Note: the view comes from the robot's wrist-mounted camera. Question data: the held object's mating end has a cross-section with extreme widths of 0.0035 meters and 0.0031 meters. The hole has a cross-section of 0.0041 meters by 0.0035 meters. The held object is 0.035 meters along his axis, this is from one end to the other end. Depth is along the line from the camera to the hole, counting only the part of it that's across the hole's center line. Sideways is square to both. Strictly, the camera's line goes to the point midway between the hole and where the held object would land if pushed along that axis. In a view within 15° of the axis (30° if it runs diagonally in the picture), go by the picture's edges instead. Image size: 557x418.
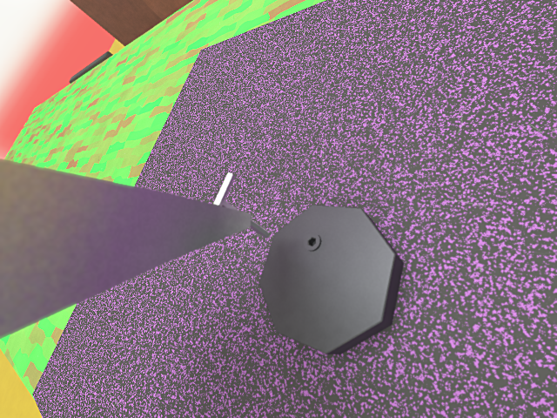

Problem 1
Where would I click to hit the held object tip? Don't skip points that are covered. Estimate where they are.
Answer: [266, 234]

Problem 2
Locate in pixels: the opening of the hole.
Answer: [311, 241]

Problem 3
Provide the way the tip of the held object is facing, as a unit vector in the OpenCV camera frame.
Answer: [0.51, 0.45, 0.73]

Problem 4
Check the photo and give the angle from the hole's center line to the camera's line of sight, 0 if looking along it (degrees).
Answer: 34.1 degrees

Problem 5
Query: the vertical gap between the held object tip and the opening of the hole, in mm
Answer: 9 mm

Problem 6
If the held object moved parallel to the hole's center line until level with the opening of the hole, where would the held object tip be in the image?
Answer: [277, 240]

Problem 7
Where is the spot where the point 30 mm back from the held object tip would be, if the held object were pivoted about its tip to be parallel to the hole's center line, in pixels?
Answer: [221, 210]

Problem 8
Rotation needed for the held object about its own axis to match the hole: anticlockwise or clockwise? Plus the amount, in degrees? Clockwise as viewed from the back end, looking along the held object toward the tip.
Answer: Unclear from this view: somewhere between 0.0 degrees and 36.0 degrees anticlockwise. I'd look again from closer, or from another side.

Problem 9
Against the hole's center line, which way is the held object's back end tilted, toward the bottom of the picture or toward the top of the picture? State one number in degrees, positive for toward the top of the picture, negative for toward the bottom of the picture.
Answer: 4.7

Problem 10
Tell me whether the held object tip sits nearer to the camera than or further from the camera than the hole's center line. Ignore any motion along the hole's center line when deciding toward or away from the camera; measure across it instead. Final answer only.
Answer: Further

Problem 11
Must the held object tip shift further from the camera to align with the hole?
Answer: No

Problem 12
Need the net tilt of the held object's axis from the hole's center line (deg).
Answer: 4.7 degrees
